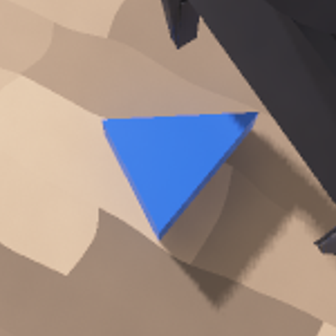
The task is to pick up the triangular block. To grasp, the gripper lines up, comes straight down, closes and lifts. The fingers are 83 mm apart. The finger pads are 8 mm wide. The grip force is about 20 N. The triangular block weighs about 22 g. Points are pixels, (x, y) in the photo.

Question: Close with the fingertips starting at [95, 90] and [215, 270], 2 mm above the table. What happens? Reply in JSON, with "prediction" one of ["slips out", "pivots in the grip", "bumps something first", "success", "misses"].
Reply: {"prediction": "success"}
